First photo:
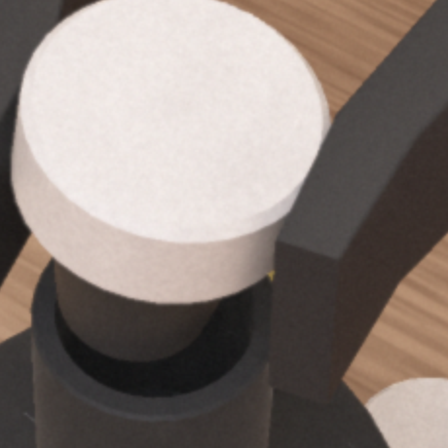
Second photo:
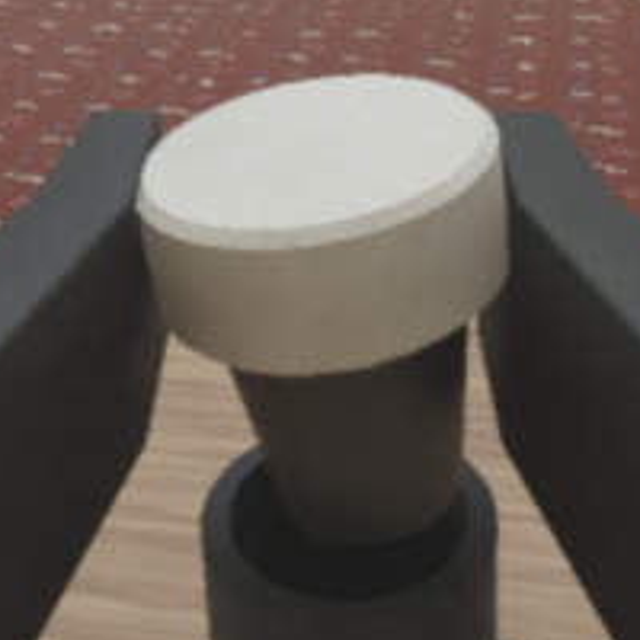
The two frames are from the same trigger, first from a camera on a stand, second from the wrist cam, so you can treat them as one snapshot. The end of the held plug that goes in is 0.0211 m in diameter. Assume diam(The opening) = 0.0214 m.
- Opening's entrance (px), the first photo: [155, 310]
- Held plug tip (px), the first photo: [134, 293]
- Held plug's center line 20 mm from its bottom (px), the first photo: [159, 184]
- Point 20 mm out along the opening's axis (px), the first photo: [158, 196]
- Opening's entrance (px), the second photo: [348, 509]
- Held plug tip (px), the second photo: [371, 477]
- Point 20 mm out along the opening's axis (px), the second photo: [341, 313]
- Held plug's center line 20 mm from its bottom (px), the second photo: [337, 283]
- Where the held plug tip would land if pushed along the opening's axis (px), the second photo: [372, 503]
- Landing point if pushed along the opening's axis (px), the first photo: [134, 309]

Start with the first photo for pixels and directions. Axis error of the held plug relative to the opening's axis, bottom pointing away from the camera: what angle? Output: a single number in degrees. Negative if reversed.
2

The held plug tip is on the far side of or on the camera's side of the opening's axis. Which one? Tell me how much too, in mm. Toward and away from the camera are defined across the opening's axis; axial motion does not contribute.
0.2 mm to the far side

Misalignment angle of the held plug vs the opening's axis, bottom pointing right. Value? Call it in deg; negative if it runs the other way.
-7

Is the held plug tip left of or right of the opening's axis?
Left

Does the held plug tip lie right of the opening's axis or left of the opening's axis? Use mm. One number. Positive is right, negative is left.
-2.3

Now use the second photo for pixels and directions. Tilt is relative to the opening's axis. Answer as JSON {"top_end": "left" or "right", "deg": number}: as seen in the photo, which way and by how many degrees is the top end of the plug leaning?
{"top_end": "left", "deg": 7}

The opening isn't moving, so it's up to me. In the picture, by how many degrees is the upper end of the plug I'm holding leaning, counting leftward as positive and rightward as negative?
7°
